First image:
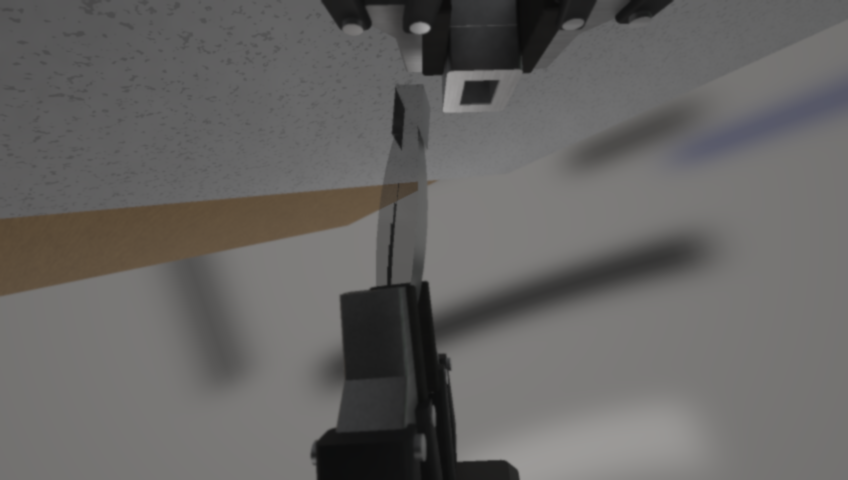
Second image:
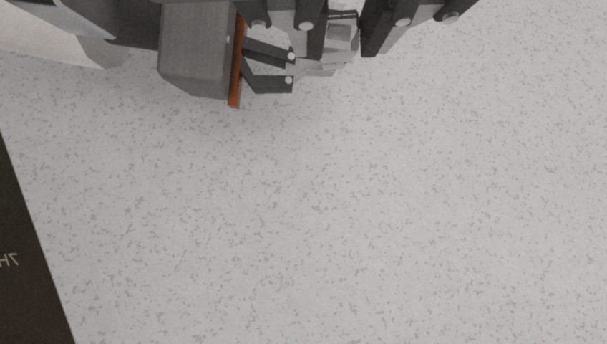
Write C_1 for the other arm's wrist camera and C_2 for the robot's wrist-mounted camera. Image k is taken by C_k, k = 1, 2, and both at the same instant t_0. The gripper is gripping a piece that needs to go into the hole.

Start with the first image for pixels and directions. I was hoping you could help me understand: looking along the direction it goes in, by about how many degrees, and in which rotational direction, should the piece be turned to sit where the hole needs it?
9.2° clockwise

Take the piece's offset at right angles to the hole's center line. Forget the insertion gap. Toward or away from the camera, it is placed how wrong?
Too much toward the camera

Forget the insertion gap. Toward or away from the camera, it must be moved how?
Away from the camera

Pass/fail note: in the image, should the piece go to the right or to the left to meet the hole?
To the right

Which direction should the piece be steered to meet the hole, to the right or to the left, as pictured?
It should be steered to the right.

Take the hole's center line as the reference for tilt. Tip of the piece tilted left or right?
Right

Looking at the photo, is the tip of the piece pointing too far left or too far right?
It's pointing too far right.
